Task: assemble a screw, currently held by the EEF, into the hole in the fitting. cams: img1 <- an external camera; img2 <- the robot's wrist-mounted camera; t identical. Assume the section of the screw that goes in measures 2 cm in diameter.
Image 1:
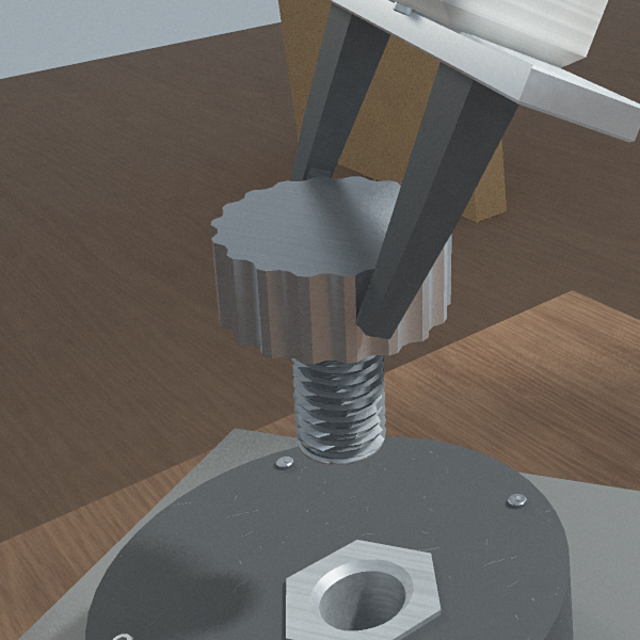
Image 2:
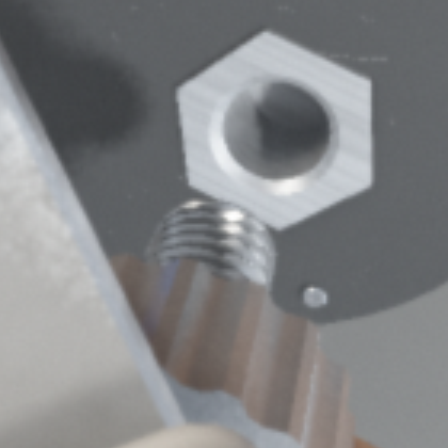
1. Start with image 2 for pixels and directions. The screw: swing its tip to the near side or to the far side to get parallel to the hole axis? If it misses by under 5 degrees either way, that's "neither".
neither
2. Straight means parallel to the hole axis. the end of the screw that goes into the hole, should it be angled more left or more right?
right
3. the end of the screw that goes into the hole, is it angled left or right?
left
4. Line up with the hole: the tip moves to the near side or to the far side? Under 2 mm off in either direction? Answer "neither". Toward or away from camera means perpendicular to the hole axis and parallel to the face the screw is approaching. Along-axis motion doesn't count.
neither
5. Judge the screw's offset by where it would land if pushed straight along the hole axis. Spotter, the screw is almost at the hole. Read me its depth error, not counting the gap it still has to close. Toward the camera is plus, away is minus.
+1.2 mm
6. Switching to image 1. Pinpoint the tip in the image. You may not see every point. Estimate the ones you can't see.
(341, 440)
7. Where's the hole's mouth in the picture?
(361, 593)
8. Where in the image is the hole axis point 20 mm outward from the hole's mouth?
(351, 525)
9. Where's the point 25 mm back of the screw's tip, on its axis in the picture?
(337, 344)
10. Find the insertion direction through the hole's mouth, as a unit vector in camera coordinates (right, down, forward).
[0.05, 0.92, 0.39]
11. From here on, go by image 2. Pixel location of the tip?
(213, 248)
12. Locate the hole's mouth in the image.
(272, 137)
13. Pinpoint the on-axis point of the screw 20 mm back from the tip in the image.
(188, 328)
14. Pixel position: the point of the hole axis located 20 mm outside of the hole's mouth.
(246, 187)
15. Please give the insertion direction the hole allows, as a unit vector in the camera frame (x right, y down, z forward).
[0.41, -0.61, 0.68]
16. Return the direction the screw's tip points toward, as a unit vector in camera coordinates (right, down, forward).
[0.32, -0.66, 0.68]
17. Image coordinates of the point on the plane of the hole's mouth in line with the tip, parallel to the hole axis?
(274, 131)
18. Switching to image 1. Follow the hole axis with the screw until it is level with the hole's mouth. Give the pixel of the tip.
(362, 589)
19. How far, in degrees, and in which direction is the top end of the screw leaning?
5° to the right
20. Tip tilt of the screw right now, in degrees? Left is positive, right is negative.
+5°
